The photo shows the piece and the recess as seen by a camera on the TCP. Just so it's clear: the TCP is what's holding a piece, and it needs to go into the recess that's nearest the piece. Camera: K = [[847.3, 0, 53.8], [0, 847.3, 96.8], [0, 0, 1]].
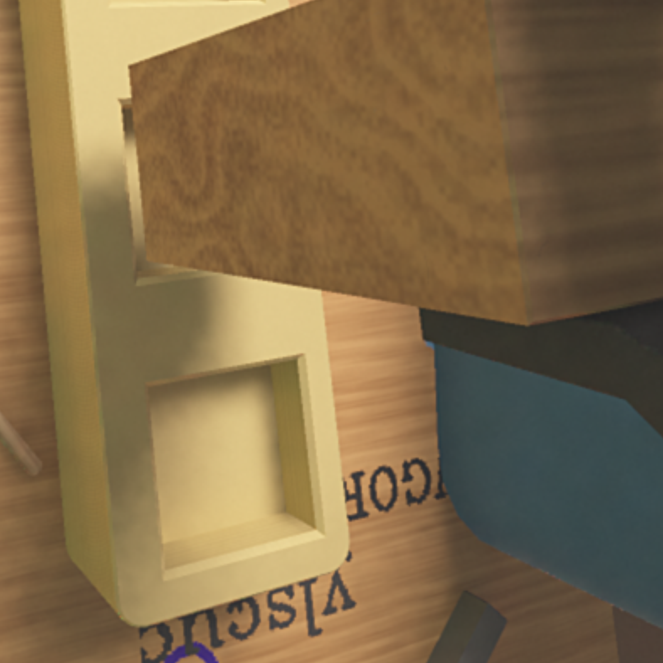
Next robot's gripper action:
Move the piece 5.7 mm down in the image and 9.1 mm away from the camera. Then guide it straight in.

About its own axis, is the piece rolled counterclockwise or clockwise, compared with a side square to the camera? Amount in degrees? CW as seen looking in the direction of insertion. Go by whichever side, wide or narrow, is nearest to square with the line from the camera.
0°

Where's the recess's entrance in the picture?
(208, 183)

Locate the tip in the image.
(222, 154)

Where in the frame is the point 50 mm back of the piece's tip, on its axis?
(408, 138)

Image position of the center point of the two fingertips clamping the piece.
(457, 133)

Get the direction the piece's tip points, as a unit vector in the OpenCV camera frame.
[-0.32, 0.11, 0.94]

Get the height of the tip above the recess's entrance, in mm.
22.5 mm

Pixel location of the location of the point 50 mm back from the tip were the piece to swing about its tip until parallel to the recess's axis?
(408, 138)

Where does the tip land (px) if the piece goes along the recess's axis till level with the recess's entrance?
(169, 159)
